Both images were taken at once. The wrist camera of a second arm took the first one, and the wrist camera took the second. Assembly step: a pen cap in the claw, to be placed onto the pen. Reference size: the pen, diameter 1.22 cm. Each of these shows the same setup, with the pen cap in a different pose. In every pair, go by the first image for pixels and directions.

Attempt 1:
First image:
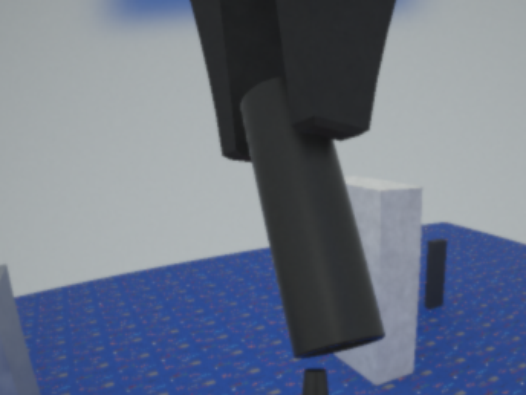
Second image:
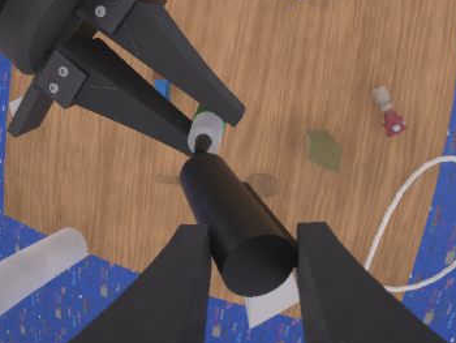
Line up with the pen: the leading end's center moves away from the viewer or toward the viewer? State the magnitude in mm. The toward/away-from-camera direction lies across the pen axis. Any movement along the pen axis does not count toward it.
Toward, 5.4 mm
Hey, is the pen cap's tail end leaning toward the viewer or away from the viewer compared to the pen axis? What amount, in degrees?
Away, 14°
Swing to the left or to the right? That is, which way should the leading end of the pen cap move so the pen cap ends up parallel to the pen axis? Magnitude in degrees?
Left, 13°
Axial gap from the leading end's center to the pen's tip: 2.7 mm

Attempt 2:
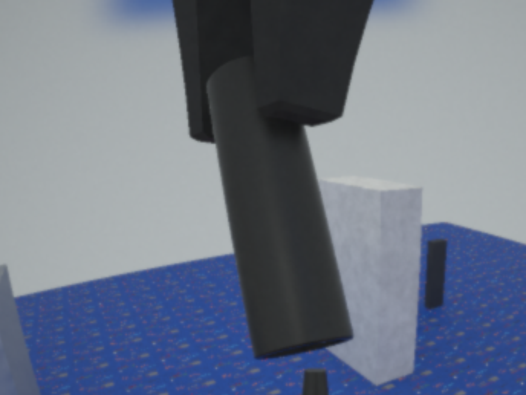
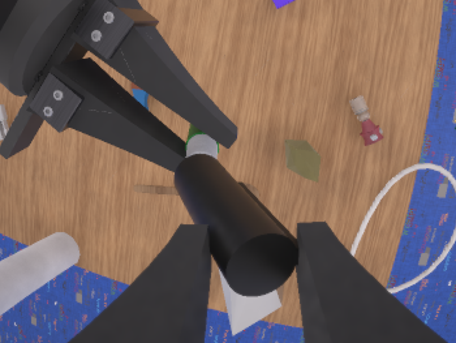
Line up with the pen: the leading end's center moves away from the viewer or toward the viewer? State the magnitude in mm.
Away, 1.3 mm
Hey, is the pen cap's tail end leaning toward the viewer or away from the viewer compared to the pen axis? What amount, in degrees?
Away, 13°
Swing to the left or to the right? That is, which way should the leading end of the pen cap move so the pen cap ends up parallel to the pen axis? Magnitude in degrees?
Left, 12°
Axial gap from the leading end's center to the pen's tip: 3.6 mm

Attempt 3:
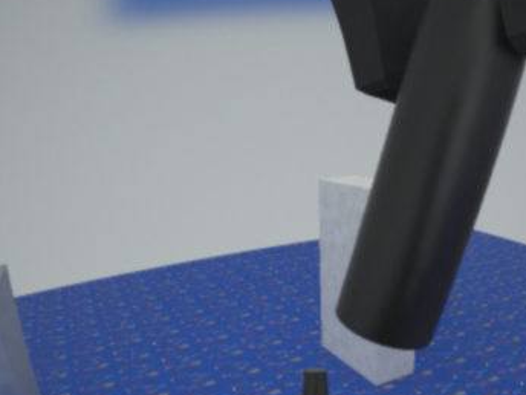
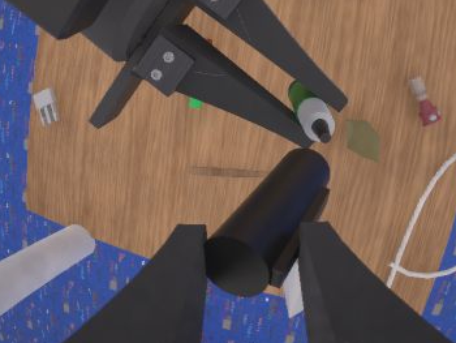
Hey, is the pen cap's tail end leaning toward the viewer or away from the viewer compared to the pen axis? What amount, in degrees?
Toward, 18°
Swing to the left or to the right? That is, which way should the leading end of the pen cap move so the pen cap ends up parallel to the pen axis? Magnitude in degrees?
Right, 16°
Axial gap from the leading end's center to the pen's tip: 7.4 mm

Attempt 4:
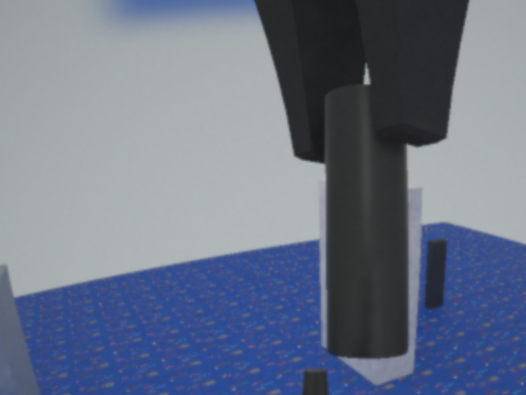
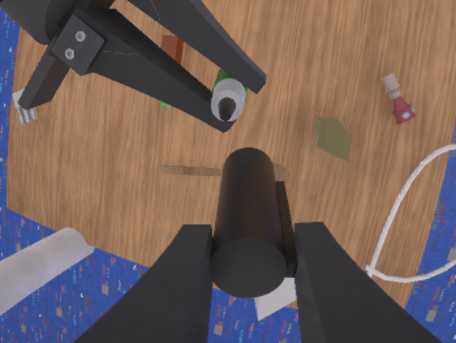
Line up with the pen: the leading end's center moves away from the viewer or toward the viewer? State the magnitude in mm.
Toward, 17.5 mm
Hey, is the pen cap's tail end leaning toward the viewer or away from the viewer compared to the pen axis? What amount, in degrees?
0°
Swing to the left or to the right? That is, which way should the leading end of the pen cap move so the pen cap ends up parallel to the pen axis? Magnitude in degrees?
0°
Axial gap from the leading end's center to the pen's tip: 0.2 mm

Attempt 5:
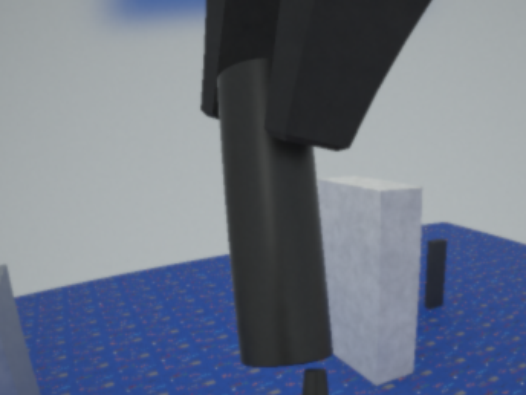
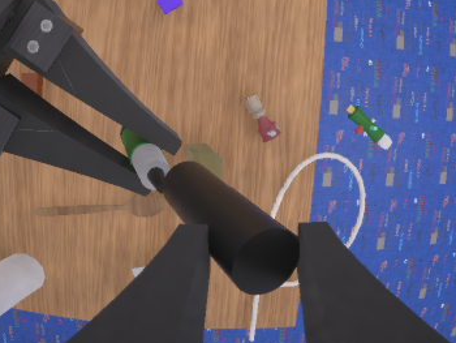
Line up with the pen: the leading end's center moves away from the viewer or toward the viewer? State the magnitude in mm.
Toward, 6.1 mm
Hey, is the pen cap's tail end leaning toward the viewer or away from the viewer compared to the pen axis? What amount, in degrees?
Away, 1°
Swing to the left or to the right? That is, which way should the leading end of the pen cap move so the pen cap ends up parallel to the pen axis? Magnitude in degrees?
Left, 5°
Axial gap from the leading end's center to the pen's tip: 0.9 mm

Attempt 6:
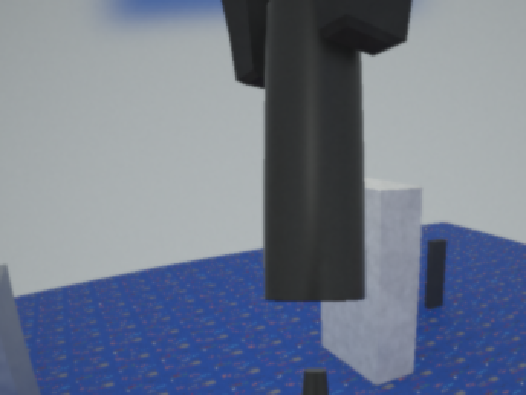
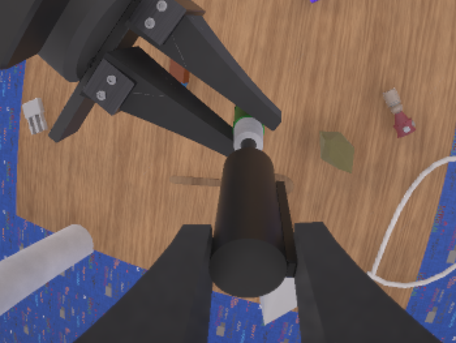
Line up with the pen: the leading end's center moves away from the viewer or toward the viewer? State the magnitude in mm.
0.0 mm
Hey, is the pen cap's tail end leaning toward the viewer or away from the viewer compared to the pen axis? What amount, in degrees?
0°
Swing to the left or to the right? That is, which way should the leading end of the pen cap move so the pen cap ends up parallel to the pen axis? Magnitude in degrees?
0°
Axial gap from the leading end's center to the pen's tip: 11.6 mm
